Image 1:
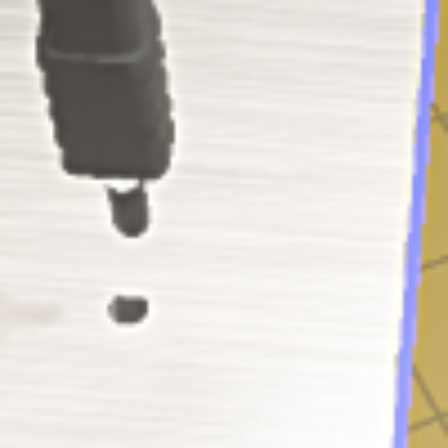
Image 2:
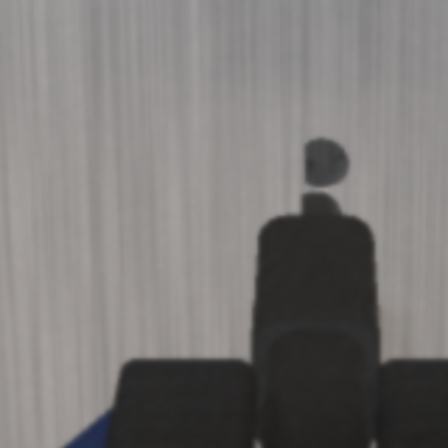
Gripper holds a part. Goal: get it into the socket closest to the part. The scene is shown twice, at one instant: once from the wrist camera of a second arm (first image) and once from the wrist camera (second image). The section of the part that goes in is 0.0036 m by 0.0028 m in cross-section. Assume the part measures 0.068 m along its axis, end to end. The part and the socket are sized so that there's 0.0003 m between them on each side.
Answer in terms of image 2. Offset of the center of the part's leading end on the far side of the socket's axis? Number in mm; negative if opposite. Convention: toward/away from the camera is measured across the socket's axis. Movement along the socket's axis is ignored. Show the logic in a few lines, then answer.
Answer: Image 2: tip at [315, 211], socket at [321, 164]
Image 1: tip at [132, 224], socket at [127, 307]
Let g be the gap along the axis, d the offset away from image 2's camera, and s the offset to the right in image 2
s ≈ -0.4 mm
In image 2 it looks 3.3 mm out along the axis: 0.36 g + 0.93 d = 3.3
In image 1 it looks 7.5 mm out along the axis: 0.53 g + 0.25 d - 0.81 s = 7.5
Solving: g = 14.5 mm, d = -2.1 mm
Final answer: -2.1
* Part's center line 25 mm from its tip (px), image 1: [99, 43]
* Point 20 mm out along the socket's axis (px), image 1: [103, 191]
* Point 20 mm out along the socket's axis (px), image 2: [322, 269]
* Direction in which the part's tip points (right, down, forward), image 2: [0.00, -0.30, 0.95]
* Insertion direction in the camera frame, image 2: [0.00, -0.30, 0.95]
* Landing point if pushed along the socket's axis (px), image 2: [315, 140]
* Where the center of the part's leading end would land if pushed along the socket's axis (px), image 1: [147, 305]
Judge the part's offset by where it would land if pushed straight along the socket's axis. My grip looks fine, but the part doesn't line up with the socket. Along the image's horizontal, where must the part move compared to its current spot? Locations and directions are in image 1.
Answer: To the left of it.
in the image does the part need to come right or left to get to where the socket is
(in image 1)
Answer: left
